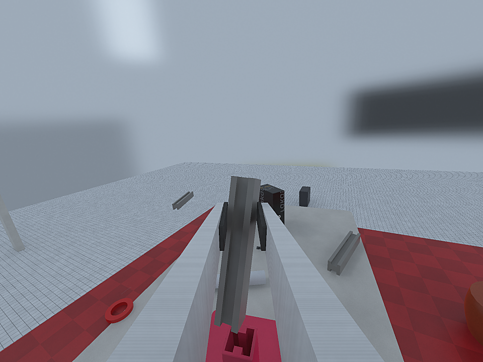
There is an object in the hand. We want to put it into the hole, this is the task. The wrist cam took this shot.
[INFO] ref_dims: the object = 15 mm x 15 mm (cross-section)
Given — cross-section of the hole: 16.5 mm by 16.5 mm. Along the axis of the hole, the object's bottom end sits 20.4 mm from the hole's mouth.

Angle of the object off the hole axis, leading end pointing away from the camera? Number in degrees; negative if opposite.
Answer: -16
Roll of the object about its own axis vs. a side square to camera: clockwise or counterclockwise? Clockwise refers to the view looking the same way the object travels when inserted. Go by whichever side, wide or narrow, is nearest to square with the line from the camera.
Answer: clockwise
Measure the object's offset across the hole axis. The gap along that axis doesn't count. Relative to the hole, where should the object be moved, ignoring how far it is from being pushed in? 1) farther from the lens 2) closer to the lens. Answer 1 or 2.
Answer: 1
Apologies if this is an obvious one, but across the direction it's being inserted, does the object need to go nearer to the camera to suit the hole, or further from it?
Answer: further
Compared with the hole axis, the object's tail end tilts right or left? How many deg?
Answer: 13° right
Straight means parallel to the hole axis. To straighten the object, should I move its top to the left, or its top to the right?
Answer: Top to the left
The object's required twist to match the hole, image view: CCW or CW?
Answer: CCW
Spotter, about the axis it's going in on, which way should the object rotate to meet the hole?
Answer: Counterclockwise
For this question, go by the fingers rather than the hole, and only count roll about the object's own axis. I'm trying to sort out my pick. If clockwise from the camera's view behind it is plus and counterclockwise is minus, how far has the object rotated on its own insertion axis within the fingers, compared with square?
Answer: 20°
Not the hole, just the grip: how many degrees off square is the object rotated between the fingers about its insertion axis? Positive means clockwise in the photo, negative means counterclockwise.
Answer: 20°
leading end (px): (230, 320)
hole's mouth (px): (240, 339)
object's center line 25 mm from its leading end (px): (234, 280)
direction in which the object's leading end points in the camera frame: [-0.12, 0.99, -0.01]
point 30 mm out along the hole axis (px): (236, 304)
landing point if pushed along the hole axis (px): (232, 344)
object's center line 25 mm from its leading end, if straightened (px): (226, 289)
